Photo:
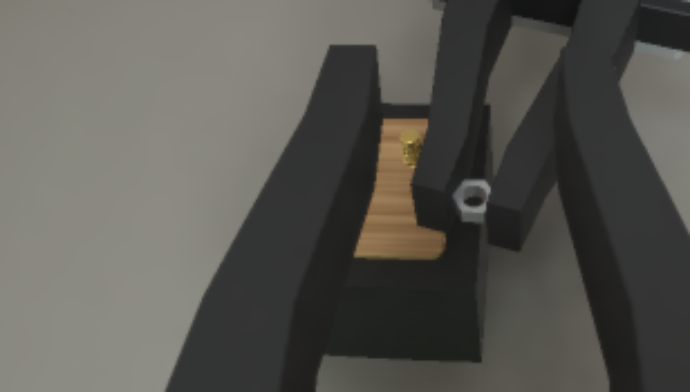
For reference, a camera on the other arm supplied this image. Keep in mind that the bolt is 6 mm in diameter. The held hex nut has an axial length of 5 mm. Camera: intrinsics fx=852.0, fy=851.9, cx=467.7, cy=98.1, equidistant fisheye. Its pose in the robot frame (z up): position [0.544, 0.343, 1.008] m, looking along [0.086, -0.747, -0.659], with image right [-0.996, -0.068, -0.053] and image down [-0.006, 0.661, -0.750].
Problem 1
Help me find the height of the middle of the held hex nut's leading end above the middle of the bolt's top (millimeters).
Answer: 8.5 mm
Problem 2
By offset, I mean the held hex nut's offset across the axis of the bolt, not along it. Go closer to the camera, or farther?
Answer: Farther.
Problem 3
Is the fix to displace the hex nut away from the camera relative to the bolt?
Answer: Yes
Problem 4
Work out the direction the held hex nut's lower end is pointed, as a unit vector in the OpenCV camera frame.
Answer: [0.04, 0.64, 0.77]
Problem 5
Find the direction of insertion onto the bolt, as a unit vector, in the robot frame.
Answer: [0.00, 0.00, -1.00]
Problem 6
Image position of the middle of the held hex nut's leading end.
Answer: (474, 207)
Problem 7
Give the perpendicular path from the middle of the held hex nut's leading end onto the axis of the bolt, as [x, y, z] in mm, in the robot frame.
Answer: [21.8, -34.9, 0.0]
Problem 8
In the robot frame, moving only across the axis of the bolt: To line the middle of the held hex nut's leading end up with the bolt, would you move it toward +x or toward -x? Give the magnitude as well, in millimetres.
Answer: +x, 21.8 mm
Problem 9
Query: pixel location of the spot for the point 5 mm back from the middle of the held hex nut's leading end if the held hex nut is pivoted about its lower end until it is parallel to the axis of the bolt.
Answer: (473, 194)
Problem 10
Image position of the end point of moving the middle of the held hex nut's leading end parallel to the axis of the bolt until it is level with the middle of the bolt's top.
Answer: (476, 228)
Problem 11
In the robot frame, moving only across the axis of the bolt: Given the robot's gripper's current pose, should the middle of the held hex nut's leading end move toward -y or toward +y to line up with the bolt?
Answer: -y
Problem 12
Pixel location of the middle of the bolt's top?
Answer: (409, 136)
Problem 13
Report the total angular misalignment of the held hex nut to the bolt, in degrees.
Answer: 8.7°
